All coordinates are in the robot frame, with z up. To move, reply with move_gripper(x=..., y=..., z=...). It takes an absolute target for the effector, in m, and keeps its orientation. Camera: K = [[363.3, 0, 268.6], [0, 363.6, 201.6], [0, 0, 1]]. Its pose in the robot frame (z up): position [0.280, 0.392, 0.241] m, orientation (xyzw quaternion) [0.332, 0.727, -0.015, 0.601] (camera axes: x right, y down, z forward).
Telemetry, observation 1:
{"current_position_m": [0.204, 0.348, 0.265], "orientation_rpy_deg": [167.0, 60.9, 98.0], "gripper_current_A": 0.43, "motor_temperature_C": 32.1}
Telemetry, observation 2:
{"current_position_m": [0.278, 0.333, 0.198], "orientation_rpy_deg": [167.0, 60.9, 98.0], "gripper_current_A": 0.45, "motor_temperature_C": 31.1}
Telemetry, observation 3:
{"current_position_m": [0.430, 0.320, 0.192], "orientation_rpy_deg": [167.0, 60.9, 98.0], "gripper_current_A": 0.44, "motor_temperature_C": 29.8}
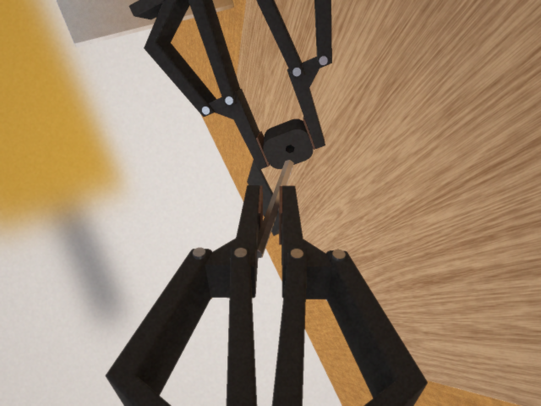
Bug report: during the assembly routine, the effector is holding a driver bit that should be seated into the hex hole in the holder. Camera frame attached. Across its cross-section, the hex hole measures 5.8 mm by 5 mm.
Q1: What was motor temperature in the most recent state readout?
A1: 29.8 C

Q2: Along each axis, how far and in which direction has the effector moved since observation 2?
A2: [0.152, -0.013, -0.006]

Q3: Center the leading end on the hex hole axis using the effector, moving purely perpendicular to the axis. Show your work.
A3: Now at [0.430, 0.320, 0.192]
Move by [0.001, 0.001, -0.001]
x: 0.430 + 0.001 = 0.431
y: 0.320 + 0.001 = 0.321
z: 0.192 - 0.001 = 0.191
Answer: move_gripper(x=0.431, y=0.321, z=0.191)
